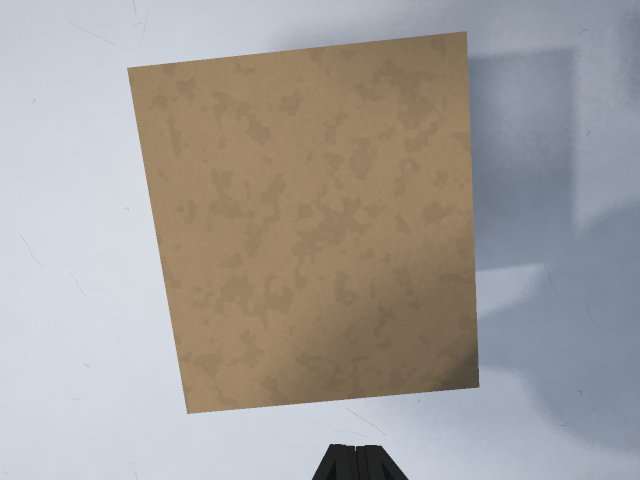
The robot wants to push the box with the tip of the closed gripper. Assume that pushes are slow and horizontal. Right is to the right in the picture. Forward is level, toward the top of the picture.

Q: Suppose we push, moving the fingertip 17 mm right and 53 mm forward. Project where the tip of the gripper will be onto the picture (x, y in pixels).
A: (435, 249)

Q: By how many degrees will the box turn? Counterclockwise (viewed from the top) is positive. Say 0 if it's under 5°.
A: 27
